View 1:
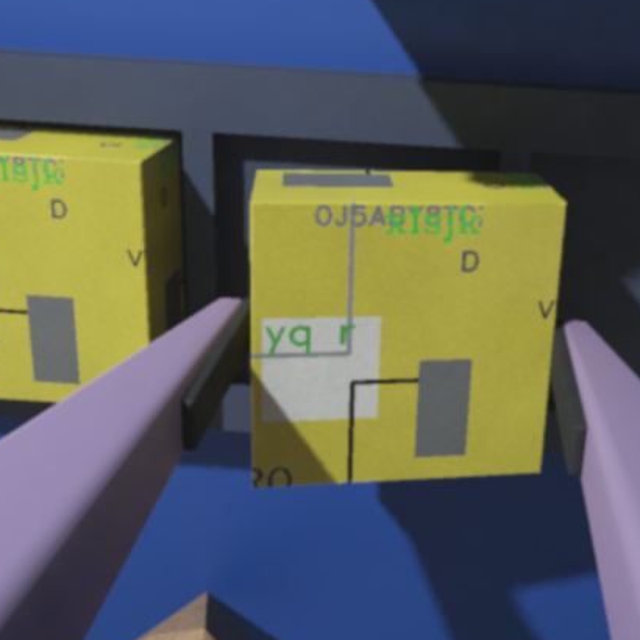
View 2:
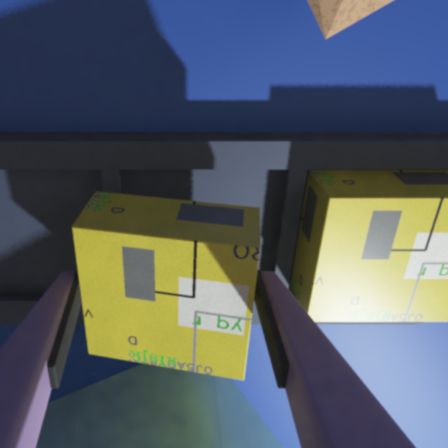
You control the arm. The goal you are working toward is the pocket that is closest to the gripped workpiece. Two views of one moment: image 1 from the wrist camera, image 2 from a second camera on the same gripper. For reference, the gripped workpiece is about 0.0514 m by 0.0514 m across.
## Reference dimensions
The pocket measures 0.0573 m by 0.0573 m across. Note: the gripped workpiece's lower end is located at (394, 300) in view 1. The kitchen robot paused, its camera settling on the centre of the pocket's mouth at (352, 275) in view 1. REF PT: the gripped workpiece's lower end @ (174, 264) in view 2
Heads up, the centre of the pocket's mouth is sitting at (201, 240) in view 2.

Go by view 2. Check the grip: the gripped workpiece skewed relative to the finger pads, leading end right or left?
Right
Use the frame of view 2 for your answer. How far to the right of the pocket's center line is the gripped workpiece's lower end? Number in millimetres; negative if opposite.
-9.9
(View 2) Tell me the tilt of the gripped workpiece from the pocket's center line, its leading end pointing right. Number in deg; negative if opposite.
11
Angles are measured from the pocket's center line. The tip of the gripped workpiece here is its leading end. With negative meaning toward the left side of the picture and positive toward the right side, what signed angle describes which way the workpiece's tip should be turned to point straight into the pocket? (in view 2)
-11°
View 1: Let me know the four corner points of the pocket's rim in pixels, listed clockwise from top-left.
(212, 132), (501, 150), (481, 406), (218, 389)
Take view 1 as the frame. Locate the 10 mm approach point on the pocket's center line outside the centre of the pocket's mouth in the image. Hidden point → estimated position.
(345, 295)
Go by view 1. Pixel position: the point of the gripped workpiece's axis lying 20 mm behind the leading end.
(407, 347)
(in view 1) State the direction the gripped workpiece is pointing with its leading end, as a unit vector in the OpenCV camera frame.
[-0.17, -0.26, 0.95]
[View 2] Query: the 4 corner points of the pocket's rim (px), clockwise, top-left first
(118, 169), (289, 169), (271, 300), (126, 300)
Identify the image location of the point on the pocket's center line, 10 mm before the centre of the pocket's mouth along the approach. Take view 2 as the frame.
(203, 257)
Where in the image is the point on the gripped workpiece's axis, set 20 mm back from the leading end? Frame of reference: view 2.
(162, 307)
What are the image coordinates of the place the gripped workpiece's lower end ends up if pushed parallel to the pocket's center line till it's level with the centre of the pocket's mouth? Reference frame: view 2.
(174, 242)
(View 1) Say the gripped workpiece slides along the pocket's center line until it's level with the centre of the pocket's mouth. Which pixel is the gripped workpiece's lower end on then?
(400, 275)
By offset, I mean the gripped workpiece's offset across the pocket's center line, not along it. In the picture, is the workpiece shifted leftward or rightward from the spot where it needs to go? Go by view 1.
It's shifted rightward.
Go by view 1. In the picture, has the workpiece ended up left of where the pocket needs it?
No
